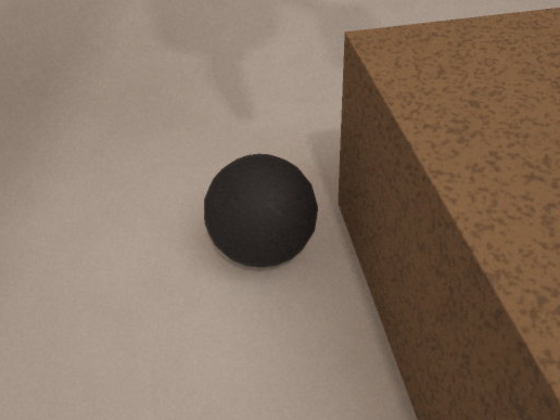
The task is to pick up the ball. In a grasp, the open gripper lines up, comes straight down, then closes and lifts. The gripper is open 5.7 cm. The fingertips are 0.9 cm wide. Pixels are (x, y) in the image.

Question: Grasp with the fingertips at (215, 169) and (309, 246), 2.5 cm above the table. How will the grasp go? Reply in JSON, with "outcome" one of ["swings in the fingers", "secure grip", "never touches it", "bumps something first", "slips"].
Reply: {"outcome": "secure grip"}
